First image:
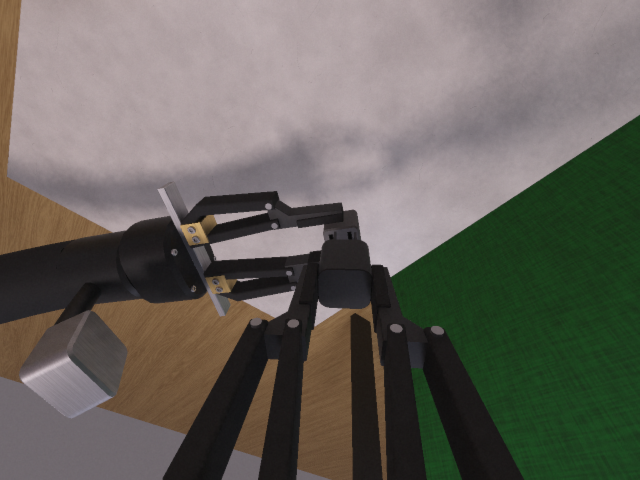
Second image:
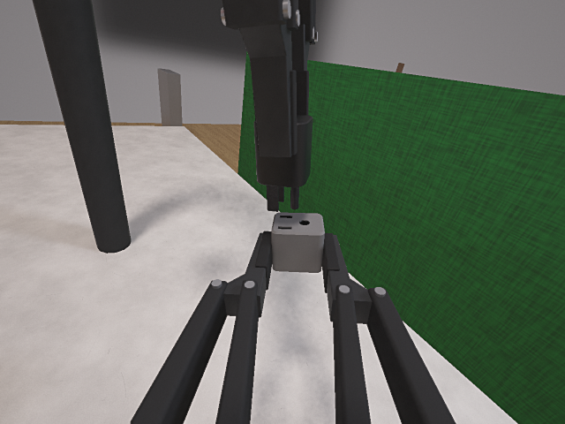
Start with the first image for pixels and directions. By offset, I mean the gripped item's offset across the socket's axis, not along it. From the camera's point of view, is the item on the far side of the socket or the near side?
The near side
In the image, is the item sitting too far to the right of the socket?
Yes
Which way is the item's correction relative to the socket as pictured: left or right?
Left
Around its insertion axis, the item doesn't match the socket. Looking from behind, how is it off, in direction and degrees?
Clockwise by 10°
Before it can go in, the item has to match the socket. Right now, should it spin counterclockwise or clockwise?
counterclockwise
